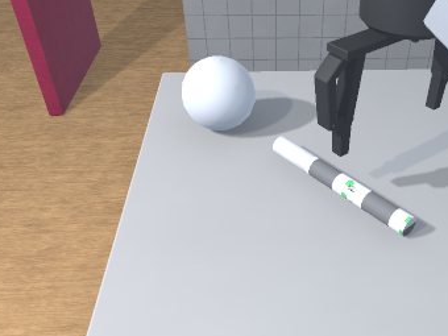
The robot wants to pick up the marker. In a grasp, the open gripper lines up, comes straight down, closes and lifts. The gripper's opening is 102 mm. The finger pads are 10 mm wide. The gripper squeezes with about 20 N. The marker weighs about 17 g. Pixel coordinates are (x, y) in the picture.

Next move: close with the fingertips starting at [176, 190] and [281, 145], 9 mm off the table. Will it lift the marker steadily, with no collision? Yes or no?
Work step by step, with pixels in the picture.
Way in: a finger hits the marker at [282, 139].
Answer: No
